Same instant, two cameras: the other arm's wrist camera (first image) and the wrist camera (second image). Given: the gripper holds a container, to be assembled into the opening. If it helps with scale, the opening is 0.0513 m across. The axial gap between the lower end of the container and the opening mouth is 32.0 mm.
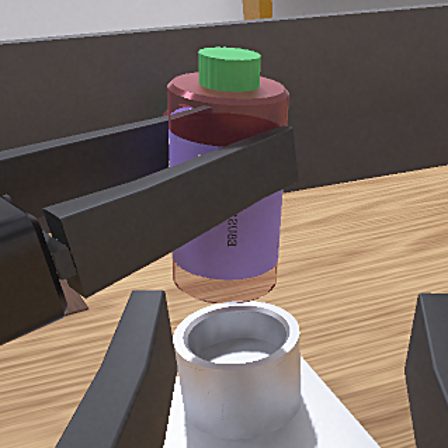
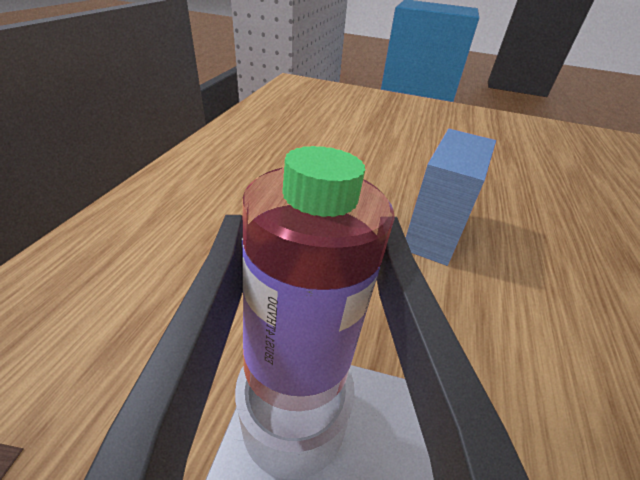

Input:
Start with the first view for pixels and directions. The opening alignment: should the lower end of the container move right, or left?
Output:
Right

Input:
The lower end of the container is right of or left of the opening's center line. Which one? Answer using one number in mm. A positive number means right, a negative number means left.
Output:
-3.2

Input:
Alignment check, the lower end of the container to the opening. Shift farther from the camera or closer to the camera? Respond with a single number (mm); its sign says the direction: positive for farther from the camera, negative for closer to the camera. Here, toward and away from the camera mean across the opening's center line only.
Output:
1.8

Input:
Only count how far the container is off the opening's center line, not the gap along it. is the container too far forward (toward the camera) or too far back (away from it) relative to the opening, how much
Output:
too far forward, 1.8 mm

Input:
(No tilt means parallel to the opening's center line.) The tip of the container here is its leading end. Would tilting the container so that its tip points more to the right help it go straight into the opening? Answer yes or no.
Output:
yes

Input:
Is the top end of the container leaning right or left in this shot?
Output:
Right.

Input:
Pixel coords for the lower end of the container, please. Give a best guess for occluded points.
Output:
(225, 280)

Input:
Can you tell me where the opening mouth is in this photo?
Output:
(236, 332)

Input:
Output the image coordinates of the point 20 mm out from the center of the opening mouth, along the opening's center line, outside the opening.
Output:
(233, 299)

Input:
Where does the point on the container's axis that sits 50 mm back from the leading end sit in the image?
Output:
(227, 181)

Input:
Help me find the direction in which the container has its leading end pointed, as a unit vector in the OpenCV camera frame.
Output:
[-0.08, 0.84, 0.54]

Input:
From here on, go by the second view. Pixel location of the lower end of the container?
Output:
(296, 362)

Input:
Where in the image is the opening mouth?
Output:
(295, 386)

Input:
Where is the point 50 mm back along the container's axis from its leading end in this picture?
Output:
(307, 287)

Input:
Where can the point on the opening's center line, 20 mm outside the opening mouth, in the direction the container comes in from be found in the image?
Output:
(296, 367)

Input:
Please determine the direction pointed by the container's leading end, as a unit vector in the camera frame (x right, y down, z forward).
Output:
[-0.13, 0.80, 0.59]

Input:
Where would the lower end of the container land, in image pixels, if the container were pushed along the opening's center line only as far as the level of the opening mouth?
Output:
(295, 393)

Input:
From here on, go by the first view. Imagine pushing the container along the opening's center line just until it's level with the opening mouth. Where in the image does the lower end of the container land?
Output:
(230, 335)
